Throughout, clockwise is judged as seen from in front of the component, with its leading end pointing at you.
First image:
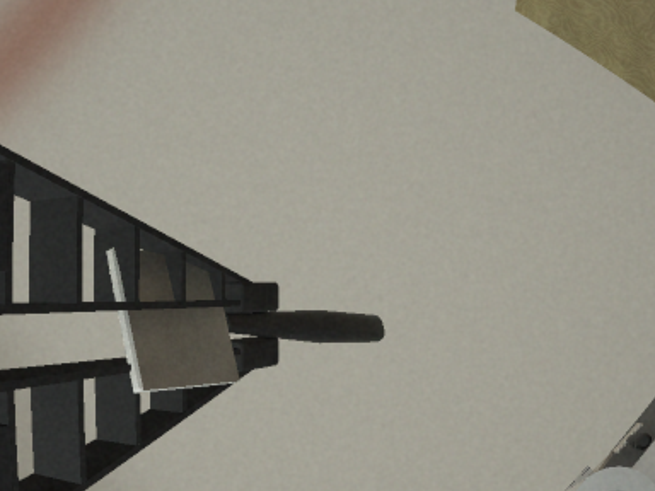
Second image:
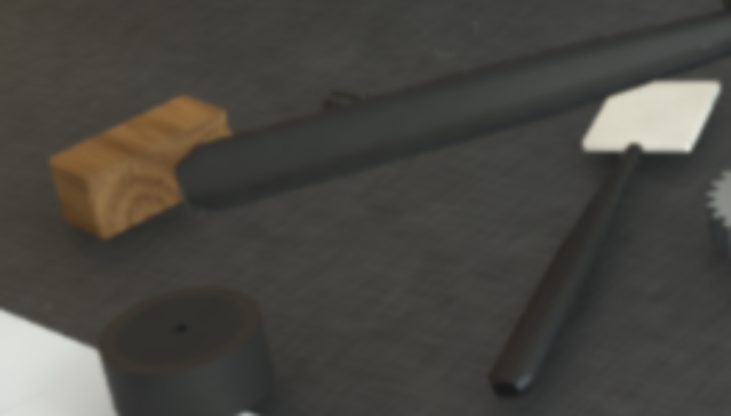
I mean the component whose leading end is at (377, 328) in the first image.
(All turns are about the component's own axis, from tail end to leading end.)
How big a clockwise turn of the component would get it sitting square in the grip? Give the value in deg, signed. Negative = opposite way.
-16
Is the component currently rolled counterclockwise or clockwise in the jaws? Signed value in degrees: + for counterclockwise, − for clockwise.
-16
